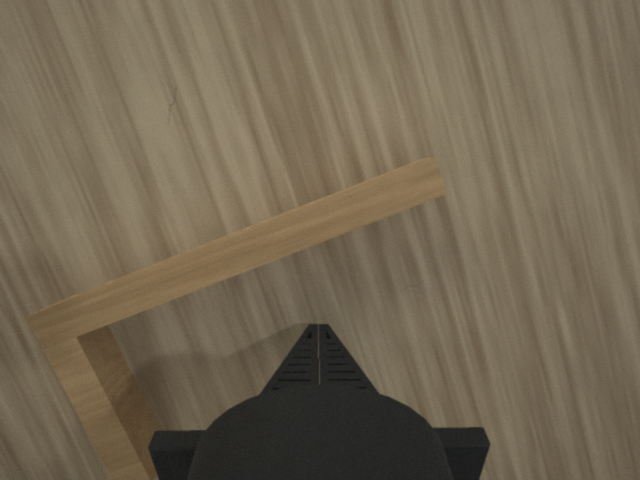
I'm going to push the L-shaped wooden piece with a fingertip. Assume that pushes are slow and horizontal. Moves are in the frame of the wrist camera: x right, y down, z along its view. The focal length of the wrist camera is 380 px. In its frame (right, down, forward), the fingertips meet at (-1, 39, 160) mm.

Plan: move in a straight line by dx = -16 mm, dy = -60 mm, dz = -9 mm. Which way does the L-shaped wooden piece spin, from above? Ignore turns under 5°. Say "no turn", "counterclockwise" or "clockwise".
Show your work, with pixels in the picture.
The push goes from (318, 331) to (278, 187).
In the picture, it goes mostly up.
The center of mass is at (199, 298).
The push's line passes right of the center of mass.
Pushing up, right of the center of mass, turns it counterclockwise.
Answer: counterclockwise

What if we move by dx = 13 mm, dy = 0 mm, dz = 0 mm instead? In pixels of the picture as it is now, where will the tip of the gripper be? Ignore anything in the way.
(349, 331)

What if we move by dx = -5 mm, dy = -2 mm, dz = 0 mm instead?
(307, 326)

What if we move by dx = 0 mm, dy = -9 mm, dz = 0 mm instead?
(318, 309)
